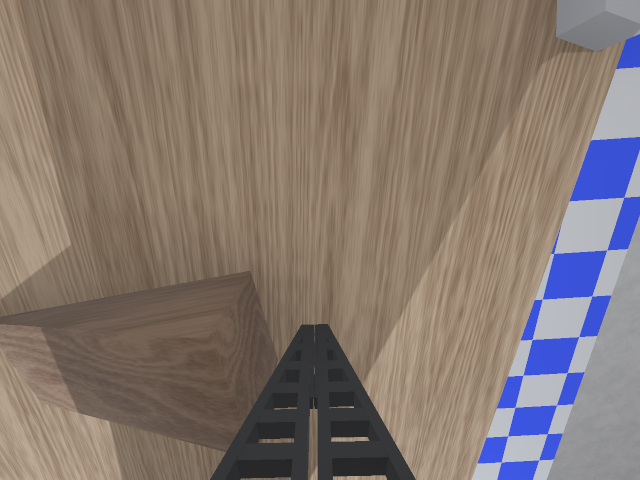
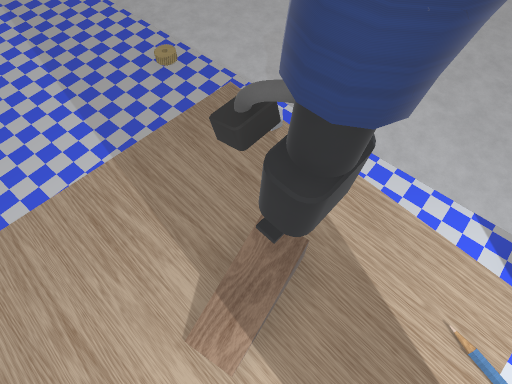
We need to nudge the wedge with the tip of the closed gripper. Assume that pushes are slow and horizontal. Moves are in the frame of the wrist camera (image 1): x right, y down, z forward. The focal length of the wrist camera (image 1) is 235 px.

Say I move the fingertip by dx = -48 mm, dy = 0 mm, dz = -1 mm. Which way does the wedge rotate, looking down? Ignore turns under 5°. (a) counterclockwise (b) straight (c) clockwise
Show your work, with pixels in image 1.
The push goes from (314, 329) to (191, 328).
In image 1, it goes mostly left.
The center of mass is at (155, 356).
The push's line passes above the center of mass.
Pushing left, above the center of mass, turns it counterclockwise.
Answer: a

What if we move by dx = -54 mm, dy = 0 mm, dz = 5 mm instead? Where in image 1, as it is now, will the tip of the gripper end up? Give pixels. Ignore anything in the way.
(184, 325)

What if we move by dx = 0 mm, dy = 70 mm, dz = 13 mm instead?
(315, 475)
